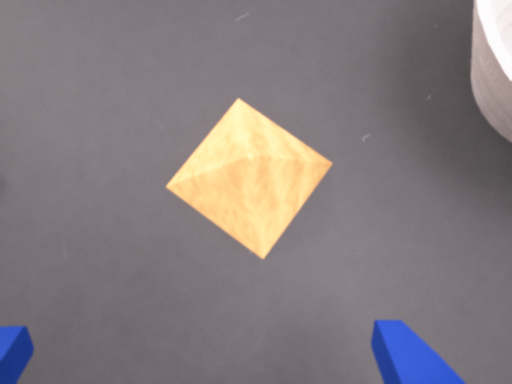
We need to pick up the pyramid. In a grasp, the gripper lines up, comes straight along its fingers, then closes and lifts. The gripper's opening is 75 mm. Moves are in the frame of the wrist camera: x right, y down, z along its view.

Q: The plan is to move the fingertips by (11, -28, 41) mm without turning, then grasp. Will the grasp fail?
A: Yes.
